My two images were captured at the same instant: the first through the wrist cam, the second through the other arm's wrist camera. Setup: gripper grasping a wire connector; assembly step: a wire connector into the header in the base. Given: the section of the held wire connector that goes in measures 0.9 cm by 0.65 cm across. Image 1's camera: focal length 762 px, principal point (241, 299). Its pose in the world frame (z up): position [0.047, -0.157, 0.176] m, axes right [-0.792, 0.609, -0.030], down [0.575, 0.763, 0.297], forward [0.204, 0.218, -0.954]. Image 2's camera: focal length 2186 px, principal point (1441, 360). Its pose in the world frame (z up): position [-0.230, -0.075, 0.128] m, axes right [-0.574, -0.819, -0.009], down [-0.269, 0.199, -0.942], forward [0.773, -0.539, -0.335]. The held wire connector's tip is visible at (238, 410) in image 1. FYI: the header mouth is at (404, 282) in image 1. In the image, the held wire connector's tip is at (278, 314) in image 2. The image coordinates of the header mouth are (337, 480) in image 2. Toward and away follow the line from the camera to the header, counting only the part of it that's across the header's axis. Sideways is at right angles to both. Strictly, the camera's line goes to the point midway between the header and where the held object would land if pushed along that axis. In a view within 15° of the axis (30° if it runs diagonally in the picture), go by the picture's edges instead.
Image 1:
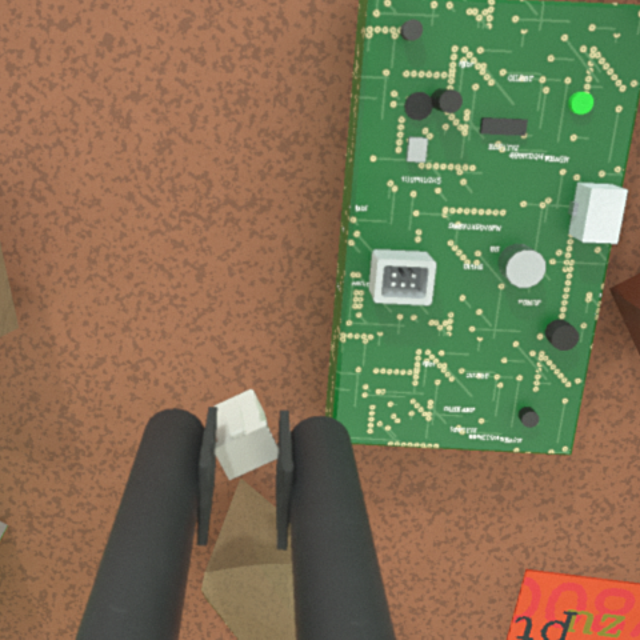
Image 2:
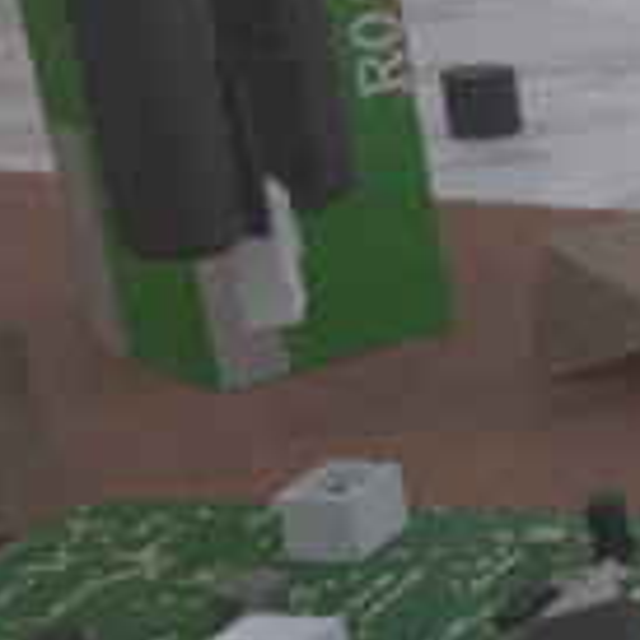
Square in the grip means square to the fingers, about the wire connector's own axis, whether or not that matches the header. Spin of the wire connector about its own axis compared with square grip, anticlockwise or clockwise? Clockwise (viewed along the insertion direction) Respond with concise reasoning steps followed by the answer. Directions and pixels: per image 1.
Across its tip, its midline runs from (218, 419) to (258, 401)
Square in the fingers, that would run from (216, 410) to (260, 410)
So it's rolled about 27° anticlockwise
Answer: anticlockwise
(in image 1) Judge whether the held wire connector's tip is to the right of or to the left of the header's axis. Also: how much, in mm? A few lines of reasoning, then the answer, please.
Tip at (238, 410), header at (404, 282)
Gap along the axis ≈ 10.2 mm
Pushed straight in, it lands at (240, 389)
Its miss has a component of 182.4 px to the left
Scale that way ≈ 4.8 px/mm
Offset = 182.4 / 4.8 = 38.0 mm
Answer: left, 38.0 mm
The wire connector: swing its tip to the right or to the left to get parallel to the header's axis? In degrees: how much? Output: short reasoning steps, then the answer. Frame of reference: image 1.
Tip at (238, 410)
10 mm back along its center line: (243, 433)
If it were straight, that would be at (236, 433)
The difference has a component of 6.5 px to the right
At about 5.24 px/mm, that's 6.5 / 5.24 = 1.2 mm
Its rear end leans asin(1.2 / 10) = 7° that way, so its tip points to the left
Answer: right, 7°
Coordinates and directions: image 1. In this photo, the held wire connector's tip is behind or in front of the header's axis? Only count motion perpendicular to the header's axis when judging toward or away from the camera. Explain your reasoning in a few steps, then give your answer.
Image 1: tip at (238, 410), header at (404, 282)
Image 2: tip at (278, 314), header at (337, 480)
Let g be the gap along the axis, d the offset away from image 1's camera, and s the offset to the right in image 1
s ≈ -38.0 mm
In image 1 it looks 4.6 mm out along the axis: 0.32 g + 0.88 d + 0.35 s = 4.6
In image 2 it looks 23.7 mm out along the axis: 0.94 g + 0.11 d - 0.32 s = 23.7
Solving: g = 10.3 mm, d = 16.6 mm
Answer: behind
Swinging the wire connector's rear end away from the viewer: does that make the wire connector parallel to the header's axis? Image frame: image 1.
no
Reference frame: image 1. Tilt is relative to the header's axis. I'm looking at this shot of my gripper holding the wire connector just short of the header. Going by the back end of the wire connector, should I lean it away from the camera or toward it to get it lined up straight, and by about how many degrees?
Toward the camera, 2°
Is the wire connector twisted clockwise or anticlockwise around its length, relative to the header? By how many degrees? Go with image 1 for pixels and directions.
anticlockwise, 27°
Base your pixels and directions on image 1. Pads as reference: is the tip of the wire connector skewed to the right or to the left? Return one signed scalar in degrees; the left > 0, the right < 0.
7
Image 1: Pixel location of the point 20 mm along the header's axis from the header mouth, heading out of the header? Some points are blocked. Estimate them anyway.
(424, 313)
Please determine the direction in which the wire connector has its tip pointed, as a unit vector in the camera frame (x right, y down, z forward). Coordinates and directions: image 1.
[-0.10, -0.30, 0.95]
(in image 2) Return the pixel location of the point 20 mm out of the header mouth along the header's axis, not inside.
(308, 326)
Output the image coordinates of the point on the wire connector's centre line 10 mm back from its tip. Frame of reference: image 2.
(258, 247)
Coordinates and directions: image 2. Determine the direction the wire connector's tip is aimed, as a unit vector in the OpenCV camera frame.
[0.02, 0.89, 0.45]
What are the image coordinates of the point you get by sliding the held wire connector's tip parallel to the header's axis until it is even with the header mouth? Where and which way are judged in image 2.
(291, 384)
